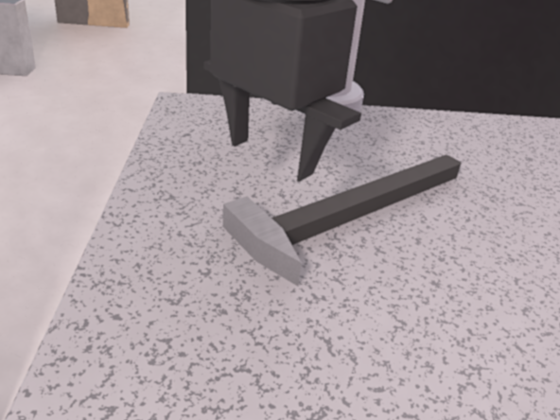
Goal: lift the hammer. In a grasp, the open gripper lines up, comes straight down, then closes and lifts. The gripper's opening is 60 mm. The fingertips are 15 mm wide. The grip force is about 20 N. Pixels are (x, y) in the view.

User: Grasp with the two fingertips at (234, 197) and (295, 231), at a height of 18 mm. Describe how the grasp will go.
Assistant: It slips out as the fingers close.
